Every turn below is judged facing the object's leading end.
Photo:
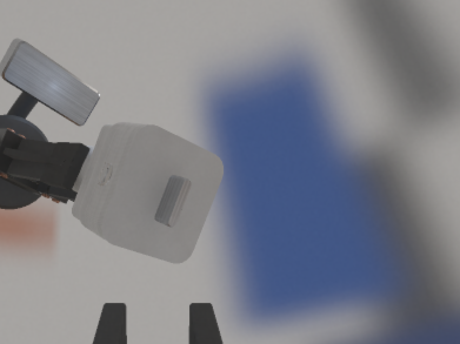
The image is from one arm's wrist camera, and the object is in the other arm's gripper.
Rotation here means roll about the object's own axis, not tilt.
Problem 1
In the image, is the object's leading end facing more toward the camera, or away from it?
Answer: Toward

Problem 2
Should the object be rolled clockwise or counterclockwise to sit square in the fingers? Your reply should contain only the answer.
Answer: Clockwise
